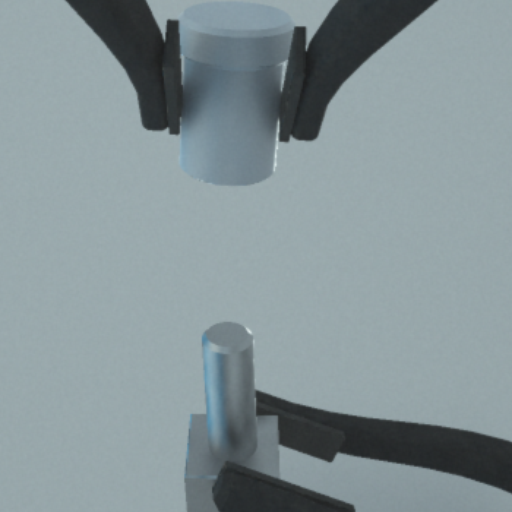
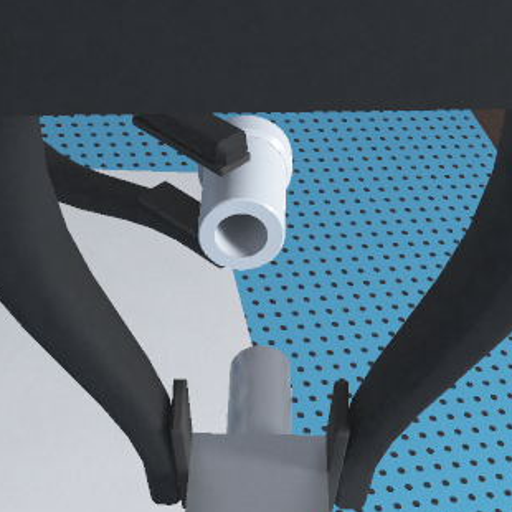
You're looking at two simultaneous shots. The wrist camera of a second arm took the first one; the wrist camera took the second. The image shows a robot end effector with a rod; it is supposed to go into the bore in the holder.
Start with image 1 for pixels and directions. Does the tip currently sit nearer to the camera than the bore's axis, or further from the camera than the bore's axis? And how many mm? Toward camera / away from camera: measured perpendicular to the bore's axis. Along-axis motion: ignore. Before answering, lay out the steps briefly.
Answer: Image 1: tip at (227, 334), bore at (226, 165)
Image 2: tip at (260, 366), bore at (241, 236)
Let g be the gap along the axis, d the offset away from image 1's camera, and s the offset to the right in image 1
s ≈ 2.6 mm
In image 1 it looks 39.2 mm out along the axis: 0.91 g - 0.42 d = 39.2
In image 2 it looks 5.3 mm across the axis (right is positive): 1.0 d - 0.05 s = 5.3
Solving: g = 45.6 mm, d = 5.4 mm
Final answer: Further, 5.4 mm

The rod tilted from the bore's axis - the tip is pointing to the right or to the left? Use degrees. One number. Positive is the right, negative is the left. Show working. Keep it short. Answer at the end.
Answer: Tip at (227, 334)
30 mm back along its center line: (232, 436)
If it were straight, that would be at (219, 436)
The difference has a component of 12.4 px to the right
At about 4.1 px/mm, that's 12.4 / 4.1 = 3.0 mm
Its rear end leans asin(3.0 / 30) = 6° that way, so its tip points to the left
Final answer: -6

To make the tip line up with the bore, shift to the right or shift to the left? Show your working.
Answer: Tip at (227, 334), bore at (226, 165)
Gap along the axis ≈ 45.7 mm
Pushed straight in, it lands at (239, 156)
Its miss has a component of 12.3 px to the right
Scale that way ≈ 4.74 px/mm
Offset = 12.3 / 4.74 = 2.6 mm
Final answer: Left
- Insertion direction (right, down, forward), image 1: [0.02, -0.93, -0.38]
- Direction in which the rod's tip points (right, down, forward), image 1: [-0.08, -0.93, -0.37]
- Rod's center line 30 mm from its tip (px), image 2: (257, 470)
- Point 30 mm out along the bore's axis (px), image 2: (236, 323)
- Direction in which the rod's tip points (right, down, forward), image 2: [0.09, -0.71, 0.70]
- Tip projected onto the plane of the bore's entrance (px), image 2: (264, 226)

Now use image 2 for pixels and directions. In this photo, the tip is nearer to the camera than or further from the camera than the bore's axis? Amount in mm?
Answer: Nearer, 2.7 mm
